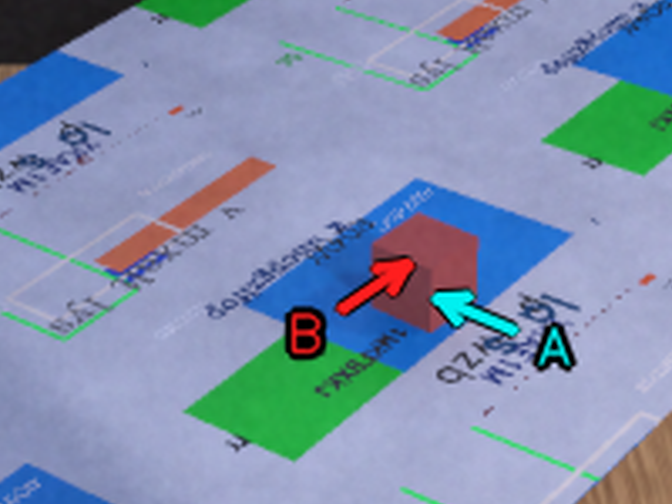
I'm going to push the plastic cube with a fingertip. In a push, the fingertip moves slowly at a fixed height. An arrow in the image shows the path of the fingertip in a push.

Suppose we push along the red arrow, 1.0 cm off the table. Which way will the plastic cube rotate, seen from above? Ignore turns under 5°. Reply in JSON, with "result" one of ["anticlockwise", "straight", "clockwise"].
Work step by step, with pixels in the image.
The push goes from [342, 308] to [407, 264].
In the image, it goes mostly right.
The center of mass is at [424, 272].
The push's line passes above the center of mass.
Pushing right, above the center of mass, turns it clockwise.
Answer: {"result": "clockwise"}
